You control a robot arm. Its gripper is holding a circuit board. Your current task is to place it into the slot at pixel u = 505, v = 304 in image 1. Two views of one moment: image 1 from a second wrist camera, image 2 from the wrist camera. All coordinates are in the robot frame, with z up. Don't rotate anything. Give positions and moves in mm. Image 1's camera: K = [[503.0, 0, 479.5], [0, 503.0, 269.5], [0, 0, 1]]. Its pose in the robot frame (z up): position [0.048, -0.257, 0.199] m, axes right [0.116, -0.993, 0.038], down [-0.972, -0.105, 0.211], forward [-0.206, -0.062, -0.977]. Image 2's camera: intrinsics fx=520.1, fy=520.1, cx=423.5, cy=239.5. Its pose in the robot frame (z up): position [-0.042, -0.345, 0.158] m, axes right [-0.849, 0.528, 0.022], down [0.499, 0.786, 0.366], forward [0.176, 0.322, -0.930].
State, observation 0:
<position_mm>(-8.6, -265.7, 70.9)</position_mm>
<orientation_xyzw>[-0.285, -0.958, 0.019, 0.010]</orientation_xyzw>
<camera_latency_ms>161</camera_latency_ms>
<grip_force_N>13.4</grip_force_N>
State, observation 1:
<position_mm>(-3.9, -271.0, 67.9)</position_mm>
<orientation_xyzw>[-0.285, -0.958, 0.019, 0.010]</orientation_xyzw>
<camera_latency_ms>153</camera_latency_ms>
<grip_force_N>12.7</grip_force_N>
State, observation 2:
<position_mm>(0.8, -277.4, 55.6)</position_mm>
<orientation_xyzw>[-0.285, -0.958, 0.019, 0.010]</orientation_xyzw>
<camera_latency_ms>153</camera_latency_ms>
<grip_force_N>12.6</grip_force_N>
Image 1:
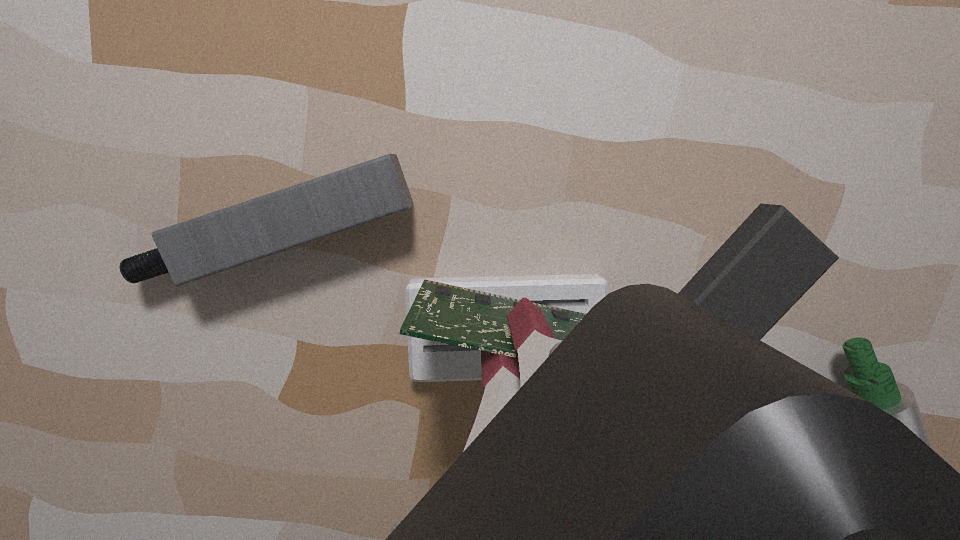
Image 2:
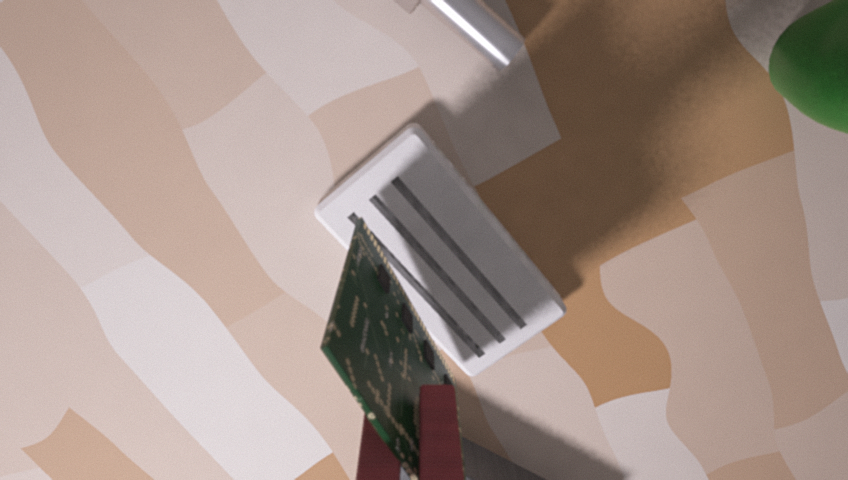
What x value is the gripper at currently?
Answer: 0.8
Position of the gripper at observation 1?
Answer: (-3.9, -271.0, 67.9)
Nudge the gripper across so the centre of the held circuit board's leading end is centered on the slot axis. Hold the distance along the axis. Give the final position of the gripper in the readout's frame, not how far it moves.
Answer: (-3.1, -277.5, 55.6)
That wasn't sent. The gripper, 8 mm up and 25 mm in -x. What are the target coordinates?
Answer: (-24.2, -277.4, 63.6)
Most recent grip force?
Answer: 12.6 N
